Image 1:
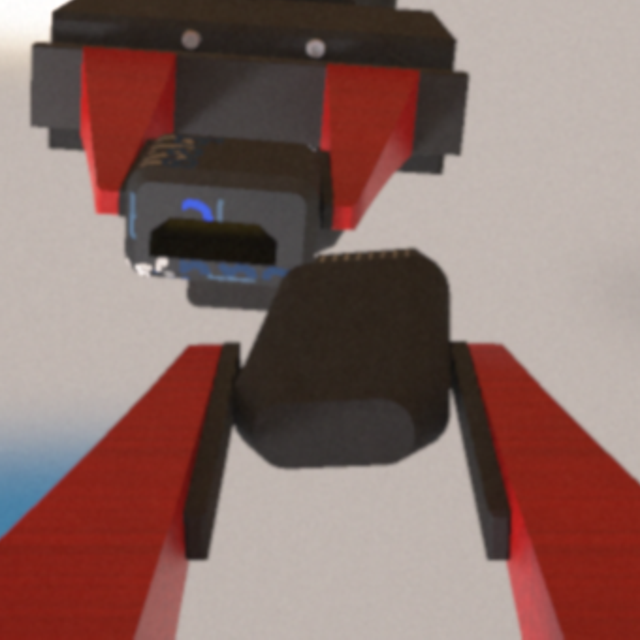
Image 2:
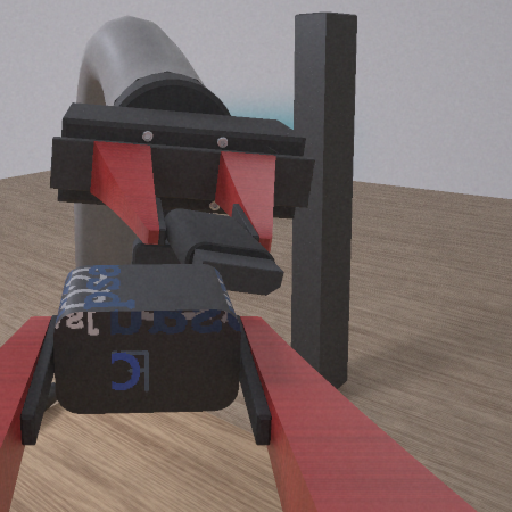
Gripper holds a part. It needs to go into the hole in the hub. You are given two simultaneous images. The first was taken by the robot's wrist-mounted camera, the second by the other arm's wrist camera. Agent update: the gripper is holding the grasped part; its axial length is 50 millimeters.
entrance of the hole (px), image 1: (213, 241)
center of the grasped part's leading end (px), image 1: (368, 271)
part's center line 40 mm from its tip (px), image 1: (342, 391)
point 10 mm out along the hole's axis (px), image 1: (206, 263)
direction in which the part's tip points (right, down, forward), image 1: [0.13, -0.16, 0.98]
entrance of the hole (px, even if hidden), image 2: (139, 297)
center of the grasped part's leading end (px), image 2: (241, 279)
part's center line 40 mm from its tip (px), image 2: (204, 232)
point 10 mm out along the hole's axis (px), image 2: (137, 278)
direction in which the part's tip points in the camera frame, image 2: [0.15, 0.19, -0.97]
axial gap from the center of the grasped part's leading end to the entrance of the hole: 18.7 mm
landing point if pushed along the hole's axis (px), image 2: (257, 313)
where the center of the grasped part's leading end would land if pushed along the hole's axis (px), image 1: (365, 229)

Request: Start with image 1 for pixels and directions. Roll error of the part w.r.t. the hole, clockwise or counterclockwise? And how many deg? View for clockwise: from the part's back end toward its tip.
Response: counterclockwise, 11°

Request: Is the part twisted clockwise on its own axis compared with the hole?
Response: no

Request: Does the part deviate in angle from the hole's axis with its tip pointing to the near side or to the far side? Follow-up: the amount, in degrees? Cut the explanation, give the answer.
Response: far side, 2°

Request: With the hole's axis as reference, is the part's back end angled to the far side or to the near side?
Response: near side

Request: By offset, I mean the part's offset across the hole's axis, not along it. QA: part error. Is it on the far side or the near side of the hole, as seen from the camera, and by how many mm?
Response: Near side, 6.1 mm

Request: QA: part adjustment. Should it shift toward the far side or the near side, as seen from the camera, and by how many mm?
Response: Far side, 6.1 mm

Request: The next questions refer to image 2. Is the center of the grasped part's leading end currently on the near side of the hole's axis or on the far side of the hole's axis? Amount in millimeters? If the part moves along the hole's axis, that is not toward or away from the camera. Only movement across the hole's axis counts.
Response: far side, 11.3 mm

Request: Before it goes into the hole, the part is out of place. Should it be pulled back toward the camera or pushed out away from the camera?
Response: Pulled back
